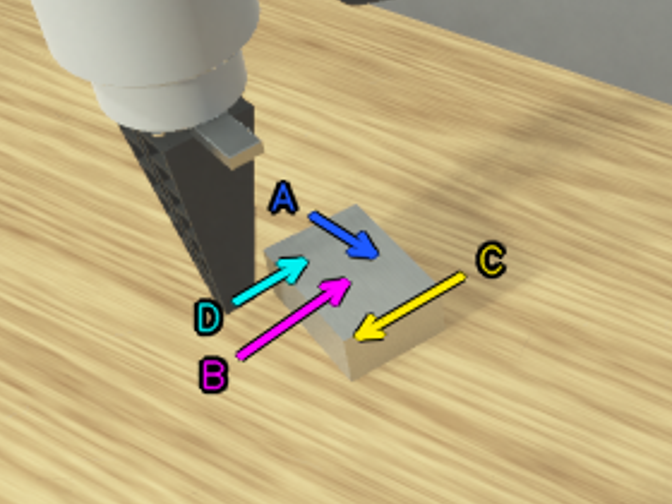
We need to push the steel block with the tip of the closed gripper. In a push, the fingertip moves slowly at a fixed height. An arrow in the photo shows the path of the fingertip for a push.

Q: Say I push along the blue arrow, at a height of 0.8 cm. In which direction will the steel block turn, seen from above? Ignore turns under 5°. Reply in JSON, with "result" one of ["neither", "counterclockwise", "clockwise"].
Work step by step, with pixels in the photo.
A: The push goes from [313, 216] to [372, 253].
In the photo, it goes mostly right.
The center of mass is at [354, 290]. Projected to the push's height, it's at [355, 299].
The push's line passes above the center of mass.
Pushing right, above the center of mass, turns it clockwise.
Answer: {"result": "clockwise"}
